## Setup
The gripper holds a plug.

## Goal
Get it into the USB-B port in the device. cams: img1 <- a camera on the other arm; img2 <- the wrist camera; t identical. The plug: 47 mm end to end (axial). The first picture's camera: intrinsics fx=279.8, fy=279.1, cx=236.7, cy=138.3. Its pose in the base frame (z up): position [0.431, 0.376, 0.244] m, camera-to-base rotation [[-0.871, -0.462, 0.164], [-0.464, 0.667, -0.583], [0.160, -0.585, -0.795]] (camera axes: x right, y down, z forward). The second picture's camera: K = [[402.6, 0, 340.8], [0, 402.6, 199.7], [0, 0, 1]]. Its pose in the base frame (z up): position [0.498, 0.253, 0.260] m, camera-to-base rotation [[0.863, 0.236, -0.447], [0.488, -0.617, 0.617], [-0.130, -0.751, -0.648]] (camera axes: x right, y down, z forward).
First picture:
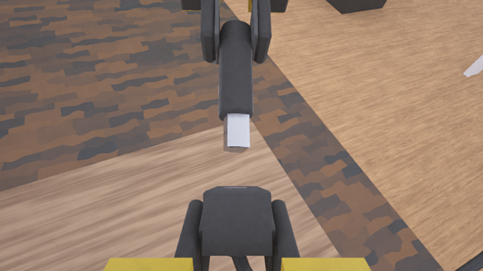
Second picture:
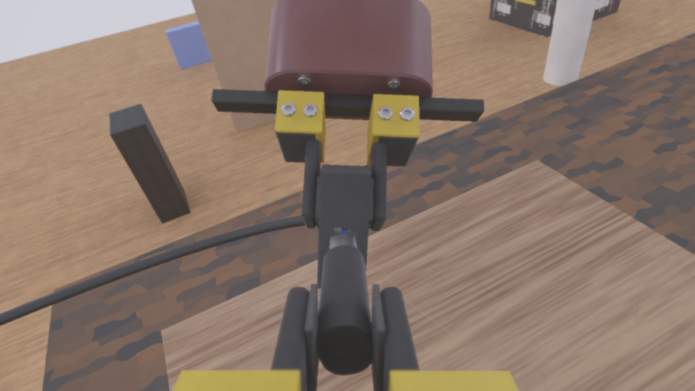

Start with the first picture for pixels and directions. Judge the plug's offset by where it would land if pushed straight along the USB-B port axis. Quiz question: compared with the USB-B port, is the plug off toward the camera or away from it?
Toward it
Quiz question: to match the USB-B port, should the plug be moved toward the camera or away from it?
Away from it
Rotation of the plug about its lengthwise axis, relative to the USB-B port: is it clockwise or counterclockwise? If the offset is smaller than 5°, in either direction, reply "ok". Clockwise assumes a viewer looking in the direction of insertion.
counterclockwise
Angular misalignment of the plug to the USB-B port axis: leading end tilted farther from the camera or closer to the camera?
closer
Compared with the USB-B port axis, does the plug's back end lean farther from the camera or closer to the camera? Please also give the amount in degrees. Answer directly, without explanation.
8° farther
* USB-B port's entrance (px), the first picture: [235, 187]
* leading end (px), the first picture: [235, 149]
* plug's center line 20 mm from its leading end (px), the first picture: [235, 96]
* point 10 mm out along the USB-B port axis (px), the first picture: [235, 158]
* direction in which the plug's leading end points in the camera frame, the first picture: [0.01, 0.96, -0.28]
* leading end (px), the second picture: [344, 245]
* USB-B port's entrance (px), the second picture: [344, 239]
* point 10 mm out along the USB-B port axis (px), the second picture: [344, 249]
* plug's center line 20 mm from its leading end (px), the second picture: [344, 279]
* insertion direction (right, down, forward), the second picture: [0.01, -0.22, 0.98]
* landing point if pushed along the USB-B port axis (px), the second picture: [344, 233]
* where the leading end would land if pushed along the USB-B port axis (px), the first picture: [235, 187]
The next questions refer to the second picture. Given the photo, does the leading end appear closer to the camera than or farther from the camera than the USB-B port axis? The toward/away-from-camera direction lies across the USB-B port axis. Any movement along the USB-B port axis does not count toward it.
closer
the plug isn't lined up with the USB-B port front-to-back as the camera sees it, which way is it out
forward, toward the camera
